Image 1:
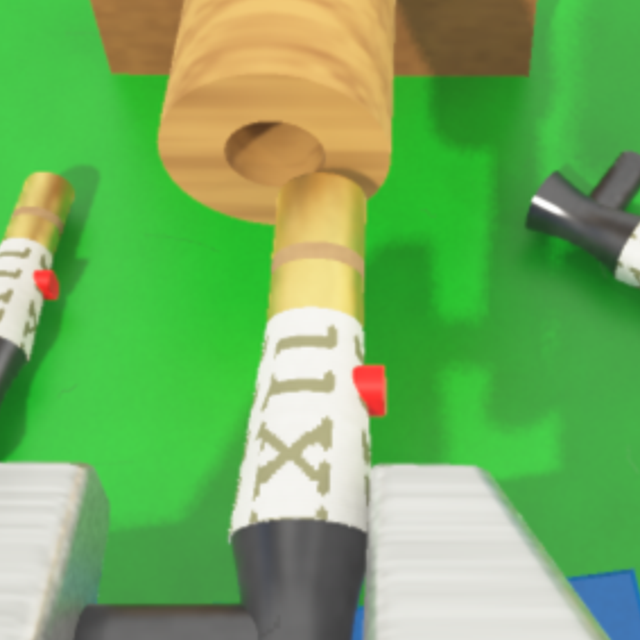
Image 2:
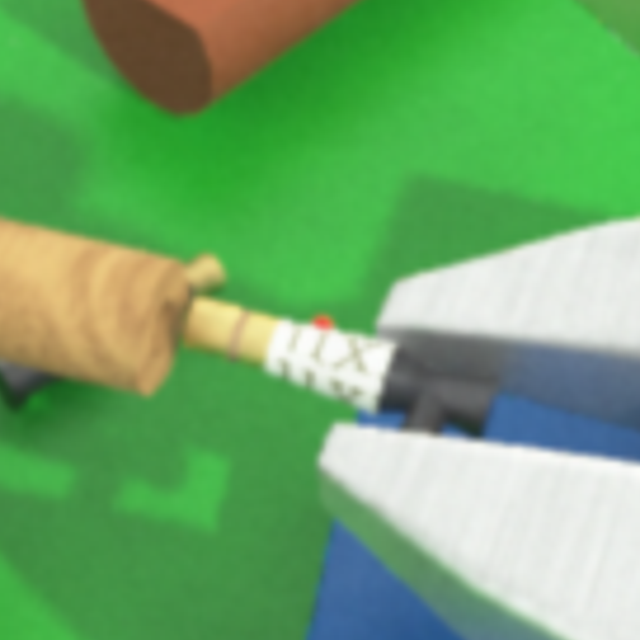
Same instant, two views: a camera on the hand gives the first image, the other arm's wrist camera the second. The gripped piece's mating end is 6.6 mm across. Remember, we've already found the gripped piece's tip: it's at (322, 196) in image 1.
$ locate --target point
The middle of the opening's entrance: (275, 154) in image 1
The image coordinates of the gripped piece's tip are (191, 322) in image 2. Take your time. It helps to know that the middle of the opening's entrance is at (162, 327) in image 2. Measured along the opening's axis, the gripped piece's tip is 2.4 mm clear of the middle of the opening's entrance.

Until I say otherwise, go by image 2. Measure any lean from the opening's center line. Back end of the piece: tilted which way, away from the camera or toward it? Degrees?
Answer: Away from the camera, 4°
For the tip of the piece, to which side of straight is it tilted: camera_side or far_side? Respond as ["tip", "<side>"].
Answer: ["tip", "camera_side"]
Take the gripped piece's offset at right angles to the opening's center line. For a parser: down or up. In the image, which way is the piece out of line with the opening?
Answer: up
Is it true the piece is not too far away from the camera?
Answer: No
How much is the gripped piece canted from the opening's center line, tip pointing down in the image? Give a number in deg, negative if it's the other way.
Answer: -3
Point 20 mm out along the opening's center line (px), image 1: (248, 393)
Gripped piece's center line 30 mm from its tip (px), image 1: (298, 611)
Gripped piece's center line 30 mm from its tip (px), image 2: (418, 388)
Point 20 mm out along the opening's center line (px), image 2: (315, 364)
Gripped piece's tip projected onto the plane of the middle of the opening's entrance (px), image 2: (174, 318)
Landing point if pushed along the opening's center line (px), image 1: (324, 172)
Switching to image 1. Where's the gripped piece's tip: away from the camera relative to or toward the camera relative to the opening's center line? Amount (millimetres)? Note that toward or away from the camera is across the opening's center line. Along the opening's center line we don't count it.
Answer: Away, 1.5 mm
